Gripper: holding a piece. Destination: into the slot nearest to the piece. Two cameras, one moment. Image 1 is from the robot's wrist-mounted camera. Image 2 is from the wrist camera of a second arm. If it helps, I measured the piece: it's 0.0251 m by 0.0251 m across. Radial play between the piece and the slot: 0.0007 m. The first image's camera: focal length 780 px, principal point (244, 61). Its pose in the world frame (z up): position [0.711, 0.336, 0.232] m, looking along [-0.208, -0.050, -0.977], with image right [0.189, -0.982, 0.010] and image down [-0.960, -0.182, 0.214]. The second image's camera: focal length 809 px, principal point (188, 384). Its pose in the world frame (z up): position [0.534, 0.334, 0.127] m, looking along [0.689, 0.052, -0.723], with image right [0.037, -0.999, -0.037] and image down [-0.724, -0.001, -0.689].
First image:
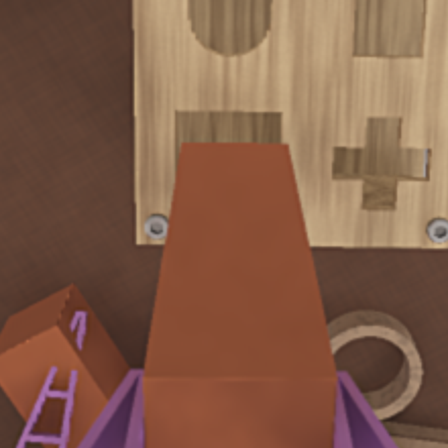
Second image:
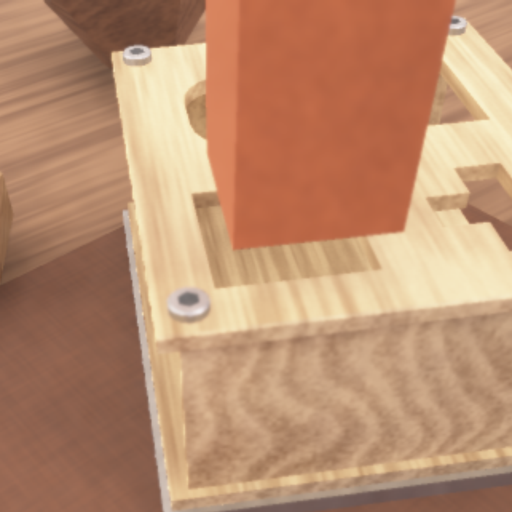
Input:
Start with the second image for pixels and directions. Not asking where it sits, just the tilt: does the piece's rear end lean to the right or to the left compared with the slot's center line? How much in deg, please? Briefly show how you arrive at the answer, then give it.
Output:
Leading end at (299, 191)
20 mm back along its center line: (311, 66)
If it were straight, that would be at (308, 63)
The difference has a component of 3.1 px to the right
At about 7.45 px/mm, that's 3.1 / 7.45 = 0.4 mm
Its rear end leans asin(0.4 / 20) = 1° that way, so its leading end points to the left
So: 1° right

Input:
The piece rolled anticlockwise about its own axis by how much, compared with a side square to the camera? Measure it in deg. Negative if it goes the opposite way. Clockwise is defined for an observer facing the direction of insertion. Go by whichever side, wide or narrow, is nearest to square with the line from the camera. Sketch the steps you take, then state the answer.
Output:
Across its leading end, its midline runs from (218, 199) to (378, 183)
Square to the camera, that would run from (218, 185) to (382, 197)
So it's rolled about 16° anticlockwise
So: 16

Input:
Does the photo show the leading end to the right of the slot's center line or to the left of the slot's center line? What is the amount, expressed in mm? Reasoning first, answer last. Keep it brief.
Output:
Leading end at (299, 191), slot at (280, 229)
Gap along the axis ≈ 9.6 mm
Pushed straight in, it lands at (295, 242)
Its miss has a component of 15.5 px to the right
Scale that way ≈ 6.15 px/mm
Offset = 15.5 / 6.15 = 2.5 mm
So: 2.5 mm right

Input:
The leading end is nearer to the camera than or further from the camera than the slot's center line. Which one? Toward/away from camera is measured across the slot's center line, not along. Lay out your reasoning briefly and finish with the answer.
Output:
The second image: leading end at (299, 191), slot at (280, 229)
The first image: leading end at (234, 191), slot at (228, 162)
Let g be the gap along the axis, d the offset away from the second image's camera, and s the offset to the right in the second image
s ≈ 2.5 mm
In the second image it looks 5.8 mm out along the axis: 0.81 g + 0.58 d - 0.01 s = 5.8
In the first image it looks 7.0 mm out along the axis: 0.34 g - 0.91 d + 0.23 s = 7.0
Solving: g = 9.7 mm, d = -3.5 mm
So: Nearer

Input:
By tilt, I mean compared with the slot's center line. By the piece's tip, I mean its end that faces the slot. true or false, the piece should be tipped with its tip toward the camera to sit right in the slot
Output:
true

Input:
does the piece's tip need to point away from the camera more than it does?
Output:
no
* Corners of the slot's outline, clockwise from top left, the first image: (175, 110), (282, 112), (279, 212), (175, 210)
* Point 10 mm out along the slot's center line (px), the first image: (227, 176)
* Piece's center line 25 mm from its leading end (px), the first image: (234, 241)
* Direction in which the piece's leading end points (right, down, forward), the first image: [-0.02, -0.25, 0.97]
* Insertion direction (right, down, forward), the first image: [-0.01, -0.21, 0.98]
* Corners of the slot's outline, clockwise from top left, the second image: (191, 193), (338, 177), (382, 269), (214, 289)
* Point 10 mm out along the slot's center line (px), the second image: (283, 176)
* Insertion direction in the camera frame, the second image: [0.04, 0.69, 0.72]
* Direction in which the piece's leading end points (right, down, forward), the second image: [0.02, 0.66, 0.75]
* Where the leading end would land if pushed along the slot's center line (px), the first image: (234, 177)

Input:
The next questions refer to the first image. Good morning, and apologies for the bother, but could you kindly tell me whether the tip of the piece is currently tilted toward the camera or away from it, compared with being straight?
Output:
Toward

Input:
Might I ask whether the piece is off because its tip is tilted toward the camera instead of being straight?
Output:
Yes
